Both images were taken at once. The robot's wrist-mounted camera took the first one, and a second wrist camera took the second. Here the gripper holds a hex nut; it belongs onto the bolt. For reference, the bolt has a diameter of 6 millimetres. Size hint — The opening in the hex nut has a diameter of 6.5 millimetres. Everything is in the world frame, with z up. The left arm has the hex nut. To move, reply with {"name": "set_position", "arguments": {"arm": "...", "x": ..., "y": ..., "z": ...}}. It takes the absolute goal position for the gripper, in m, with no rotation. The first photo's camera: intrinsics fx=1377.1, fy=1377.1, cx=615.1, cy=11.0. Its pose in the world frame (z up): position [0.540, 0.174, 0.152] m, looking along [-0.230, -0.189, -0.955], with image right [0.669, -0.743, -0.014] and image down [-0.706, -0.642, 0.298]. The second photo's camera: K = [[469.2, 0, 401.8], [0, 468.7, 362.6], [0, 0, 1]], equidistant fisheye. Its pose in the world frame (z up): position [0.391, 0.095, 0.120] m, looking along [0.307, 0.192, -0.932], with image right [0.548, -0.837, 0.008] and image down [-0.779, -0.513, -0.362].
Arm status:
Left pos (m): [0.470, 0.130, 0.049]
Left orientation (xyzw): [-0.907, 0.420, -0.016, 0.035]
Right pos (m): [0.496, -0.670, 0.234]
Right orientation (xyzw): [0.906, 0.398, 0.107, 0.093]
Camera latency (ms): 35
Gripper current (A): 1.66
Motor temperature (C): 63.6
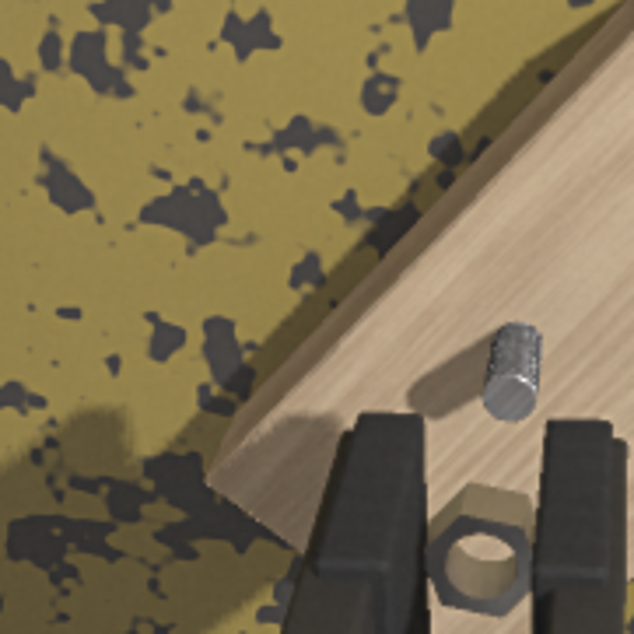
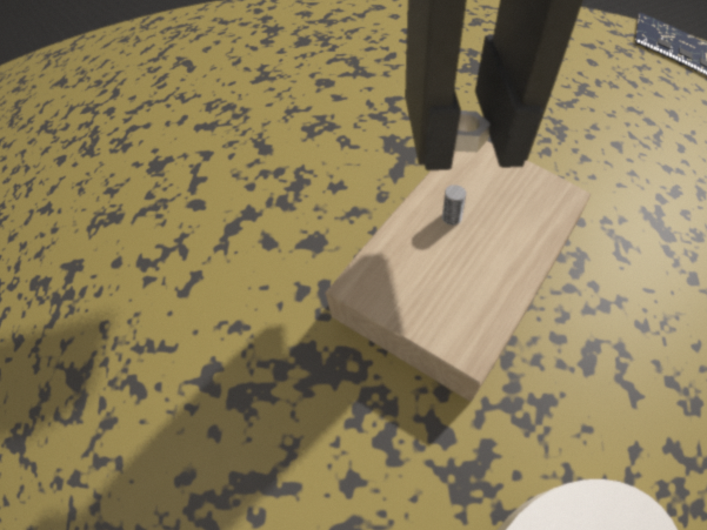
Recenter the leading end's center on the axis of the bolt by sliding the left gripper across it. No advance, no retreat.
{"name": "set_position", "arguments": {"arm": "left", "x": 0.471, "y": 0.130, "z": 0.049}}
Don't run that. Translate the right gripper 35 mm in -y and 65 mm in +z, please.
{"name": "set_position", "arguments": {"arm": "right", "x": 0.496, "y": -0.705, "z": 0.299}}
